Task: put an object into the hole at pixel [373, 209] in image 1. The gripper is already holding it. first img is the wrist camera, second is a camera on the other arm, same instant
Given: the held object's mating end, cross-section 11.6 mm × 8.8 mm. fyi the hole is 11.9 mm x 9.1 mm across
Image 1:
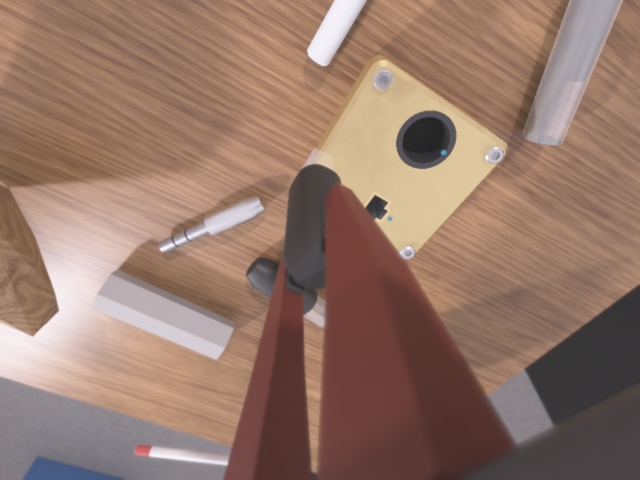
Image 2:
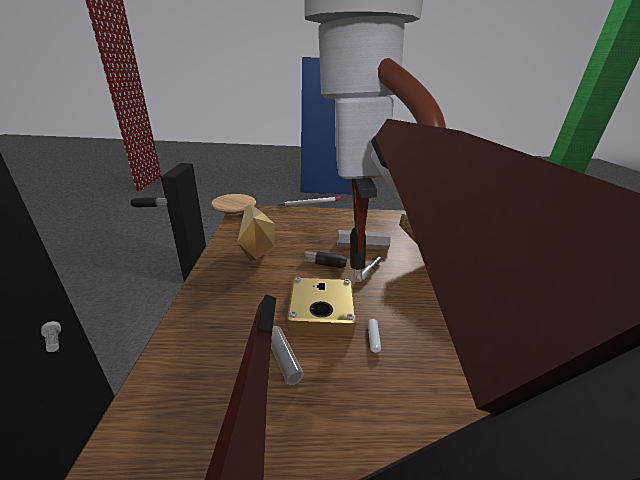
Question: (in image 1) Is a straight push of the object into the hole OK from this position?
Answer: Not yet. Tilt the object's tail end 3° left and 5° closer to the camera, pivoting on its leading end. Shift the object 20.9 mm right and 28.6 mm farther from the camera. Then push it straight in.
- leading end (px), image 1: (314, 165)
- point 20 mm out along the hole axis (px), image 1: (378, 234)
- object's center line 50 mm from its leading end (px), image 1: (316, 265)
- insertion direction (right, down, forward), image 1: [0.04, -0.54, 0.84]
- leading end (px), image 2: (357, 278)
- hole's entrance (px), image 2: (321, 286)
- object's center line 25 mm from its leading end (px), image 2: (357, 256)
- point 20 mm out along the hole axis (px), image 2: (322, 270)
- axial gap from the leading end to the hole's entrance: 19.6 mm
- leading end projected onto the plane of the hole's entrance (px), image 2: (355, 294)
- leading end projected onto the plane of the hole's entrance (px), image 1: (317, 146)
